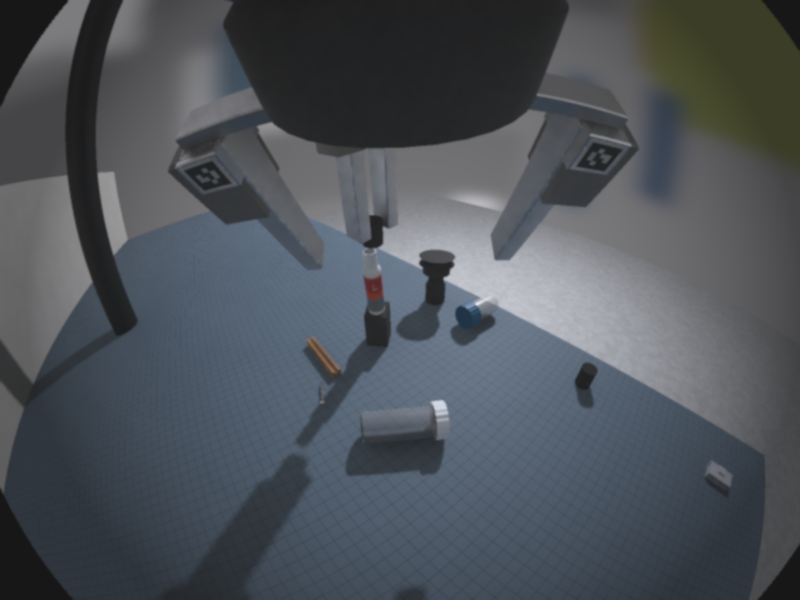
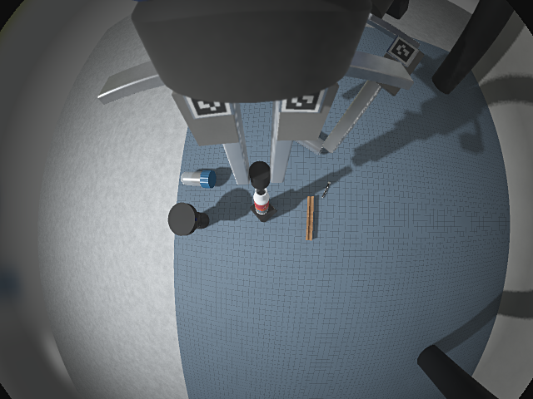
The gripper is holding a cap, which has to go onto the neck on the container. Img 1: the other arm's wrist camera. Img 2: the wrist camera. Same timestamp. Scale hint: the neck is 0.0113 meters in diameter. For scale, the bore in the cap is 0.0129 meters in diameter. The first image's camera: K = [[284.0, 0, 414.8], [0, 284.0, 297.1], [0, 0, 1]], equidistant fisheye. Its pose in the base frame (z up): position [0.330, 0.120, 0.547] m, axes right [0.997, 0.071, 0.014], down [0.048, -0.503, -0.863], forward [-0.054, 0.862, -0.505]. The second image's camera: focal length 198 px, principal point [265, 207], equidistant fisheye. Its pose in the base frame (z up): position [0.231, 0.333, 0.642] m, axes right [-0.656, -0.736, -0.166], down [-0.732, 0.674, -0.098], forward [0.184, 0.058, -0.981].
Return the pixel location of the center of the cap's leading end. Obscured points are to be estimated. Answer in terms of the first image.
[373, 242]
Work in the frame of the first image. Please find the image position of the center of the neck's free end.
[369, 251]
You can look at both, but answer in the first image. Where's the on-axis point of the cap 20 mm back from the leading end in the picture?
[371, 221]
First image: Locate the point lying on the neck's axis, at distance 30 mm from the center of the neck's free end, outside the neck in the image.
[365, 219]
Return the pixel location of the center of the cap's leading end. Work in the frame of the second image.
[260, 180]
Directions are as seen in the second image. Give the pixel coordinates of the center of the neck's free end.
[261, 190]
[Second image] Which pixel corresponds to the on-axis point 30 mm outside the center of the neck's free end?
[260, 178]
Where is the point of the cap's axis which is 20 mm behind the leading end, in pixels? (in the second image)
[259, 170]
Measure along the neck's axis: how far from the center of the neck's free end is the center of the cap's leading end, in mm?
10.5 mm
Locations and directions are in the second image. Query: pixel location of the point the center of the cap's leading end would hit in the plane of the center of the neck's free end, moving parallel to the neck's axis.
[260, 184]
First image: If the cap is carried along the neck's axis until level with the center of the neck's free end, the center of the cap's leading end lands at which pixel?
[374, 253]
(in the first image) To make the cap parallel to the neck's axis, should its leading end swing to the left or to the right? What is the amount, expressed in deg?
right, 1°
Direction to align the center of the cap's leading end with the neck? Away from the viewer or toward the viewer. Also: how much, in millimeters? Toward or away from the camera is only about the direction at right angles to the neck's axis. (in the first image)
away, 4.4 mm
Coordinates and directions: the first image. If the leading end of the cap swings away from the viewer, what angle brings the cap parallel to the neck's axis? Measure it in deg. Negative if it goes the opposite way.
-1
